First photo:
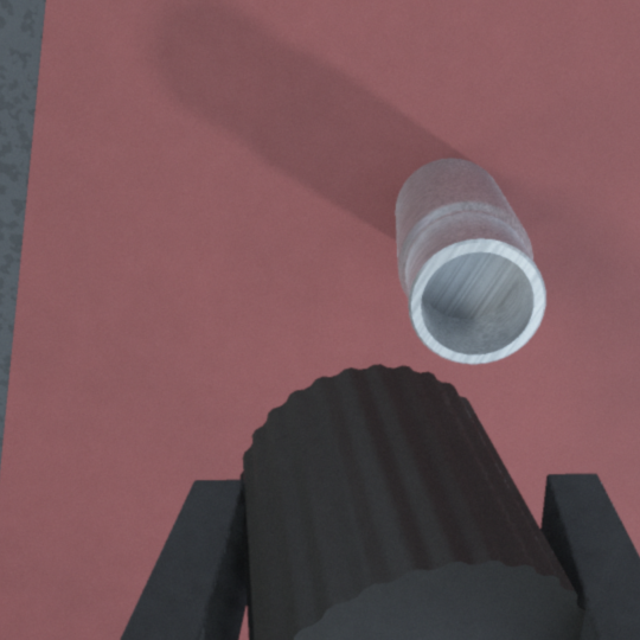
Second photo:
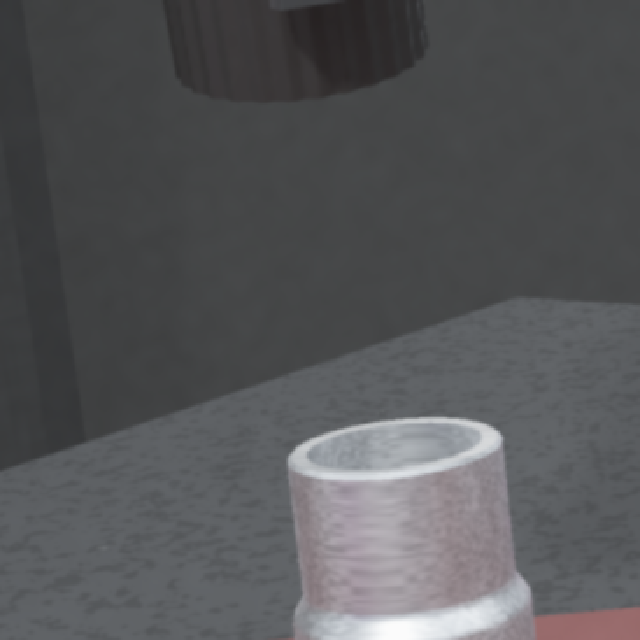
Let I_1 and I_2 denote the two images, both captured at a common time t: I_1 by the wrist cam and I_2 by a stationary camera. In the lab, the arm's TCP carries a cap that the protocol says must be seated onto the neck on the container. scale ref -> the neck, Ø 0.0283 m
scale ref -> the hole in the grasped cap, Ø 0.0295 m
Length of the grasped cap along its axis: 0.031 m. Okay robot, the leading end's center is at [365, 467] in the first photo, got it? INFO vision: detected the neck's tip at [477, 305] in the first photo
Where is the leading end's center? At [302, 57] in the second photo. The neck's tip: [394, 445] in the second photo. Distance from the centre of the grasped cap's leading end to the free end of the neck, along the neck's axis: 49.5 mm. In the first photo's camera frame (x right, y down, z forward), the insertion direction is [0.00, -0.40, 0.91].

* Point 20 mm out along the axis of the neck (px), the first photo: [491, 352]
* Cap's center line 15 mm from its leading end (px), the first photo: [391, 554]
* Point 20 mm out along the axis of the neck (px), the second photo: [378, 296]
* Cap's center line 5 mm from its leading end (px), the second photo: [297, 21]
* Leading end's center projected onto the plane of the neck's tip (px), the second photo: [344, 413]
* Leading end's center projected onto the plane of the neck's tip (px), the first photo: [372, 313]
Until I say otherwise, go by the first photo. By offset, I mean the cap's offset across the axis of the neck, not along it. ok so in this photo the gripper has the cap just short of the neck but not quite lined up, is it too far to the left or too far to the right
too far to the left
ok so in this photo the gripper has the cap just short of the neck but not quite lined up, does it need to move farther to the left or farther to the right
farther to the right
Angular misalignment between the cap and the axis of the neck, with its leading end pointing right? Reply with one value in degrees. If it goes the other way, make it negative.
-12
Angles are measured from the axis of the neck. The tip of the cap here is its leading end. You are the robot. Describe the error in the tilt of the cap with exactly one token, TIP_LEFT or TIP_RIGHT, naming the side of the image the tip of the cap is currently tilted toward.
TIP_LEFT
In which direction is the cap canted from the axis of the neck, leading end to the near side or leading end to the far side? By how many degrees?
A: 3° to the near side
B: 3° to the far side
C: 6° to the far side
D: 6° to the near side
D
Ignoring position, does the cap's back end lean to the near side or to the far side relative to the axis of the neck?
Far side
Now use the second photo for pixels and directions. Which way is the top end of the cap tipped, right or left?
It's tipped left.
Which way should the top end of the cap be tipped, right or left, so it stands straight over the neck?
It should be tipped right.
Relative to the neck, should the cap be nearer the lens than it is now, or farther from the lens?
Nearer
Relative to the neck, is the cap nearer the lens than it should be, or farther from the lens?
Farther
